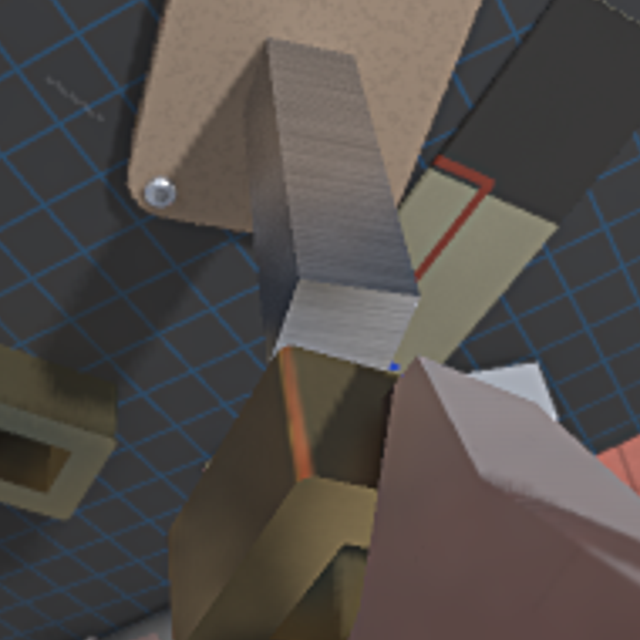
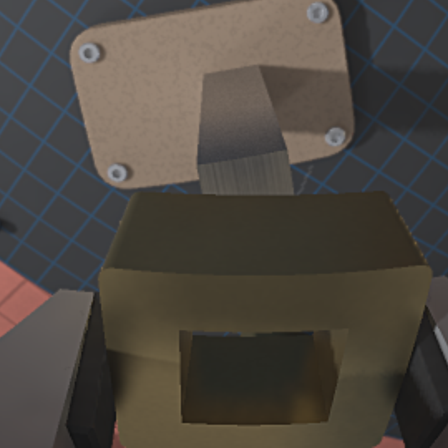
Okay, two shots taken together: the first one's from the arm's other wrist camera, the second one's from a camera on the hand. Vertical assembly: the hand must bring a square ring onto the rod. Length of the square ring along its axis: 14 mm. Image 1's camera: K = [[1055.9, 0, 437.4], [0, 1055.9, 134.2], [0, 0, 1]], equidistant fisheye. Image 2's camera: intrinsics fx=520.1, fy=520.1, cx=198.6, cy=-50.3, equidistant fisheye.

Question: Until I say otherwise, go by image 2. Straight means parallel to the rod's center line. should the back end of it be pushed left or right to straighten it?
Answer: right
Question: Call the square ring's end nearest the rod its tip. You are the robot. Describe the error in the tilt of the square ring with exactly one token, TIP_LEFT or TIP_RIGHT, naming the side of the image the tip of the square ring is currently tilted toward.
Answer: TIP_RIGHT
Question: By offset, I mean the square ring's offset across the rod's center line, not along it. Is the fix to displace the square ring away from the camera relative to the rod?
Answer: No
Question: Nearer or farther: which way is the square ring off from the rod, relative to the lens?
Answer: Farther
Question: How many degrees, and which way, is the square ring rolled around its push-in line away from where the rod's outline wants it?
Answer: 10.6° clockwise.
